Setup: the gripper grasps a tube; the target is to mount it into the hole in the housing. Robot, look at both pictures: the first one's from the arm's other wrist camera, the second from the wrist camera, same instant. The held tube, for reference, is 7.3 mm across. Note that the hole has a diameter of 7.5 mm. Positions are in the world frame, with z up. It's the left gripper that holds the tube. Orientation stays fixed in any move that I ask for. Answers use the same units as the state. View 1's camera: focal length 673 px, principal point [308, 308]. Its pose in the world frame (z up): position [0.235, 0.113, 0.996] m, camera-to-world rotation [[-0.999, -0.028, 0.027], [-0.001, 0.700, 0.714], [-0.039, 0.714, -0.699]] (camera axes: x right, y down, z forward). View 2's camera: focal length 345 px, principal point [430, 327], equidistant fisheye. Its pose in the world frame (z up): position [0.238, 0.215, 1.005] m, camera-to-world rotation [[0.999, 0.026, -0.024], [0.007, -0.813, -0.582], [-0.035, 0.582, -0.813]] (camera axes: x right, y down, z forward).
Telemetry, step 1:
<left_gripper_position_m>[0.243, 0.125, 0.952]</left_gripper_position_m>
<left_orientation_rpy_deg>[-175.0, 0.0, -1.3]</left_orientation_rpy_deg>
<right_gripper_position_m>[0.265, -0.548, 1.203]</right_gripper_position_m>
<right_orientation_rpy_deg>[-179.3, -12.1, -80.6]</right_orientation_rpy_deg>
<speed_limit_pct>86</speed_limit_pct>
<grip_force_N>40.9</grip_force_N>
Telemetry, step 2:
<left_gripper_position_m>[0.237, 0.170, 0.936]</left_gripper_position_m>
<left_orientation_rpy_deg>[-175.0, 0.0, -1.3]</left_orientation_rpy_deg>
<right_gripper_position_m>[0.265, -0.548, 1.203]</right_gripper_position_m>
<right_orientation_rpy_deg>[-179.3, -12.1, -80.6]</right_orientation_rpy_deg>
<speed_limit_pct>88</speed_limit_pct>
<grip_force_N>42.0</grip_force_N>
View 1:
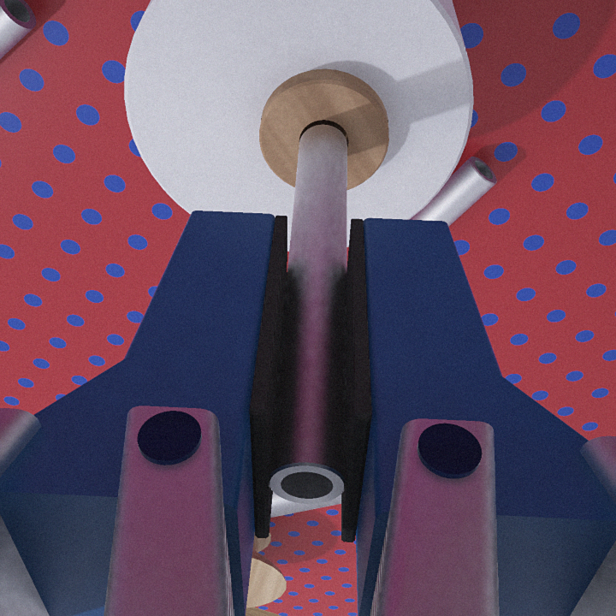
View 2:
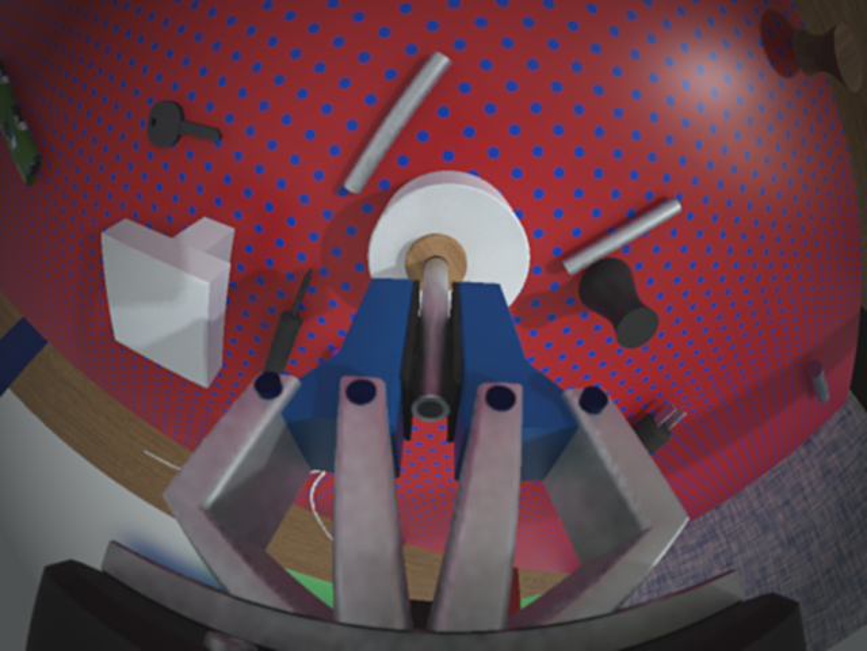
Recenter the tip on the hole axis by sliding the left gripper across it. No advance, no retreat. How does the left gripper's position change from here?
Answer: [0.000, 0.000, 0.000]
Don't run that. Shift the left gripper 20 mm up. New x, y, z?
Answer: [0.237, 0.170, 0.956]
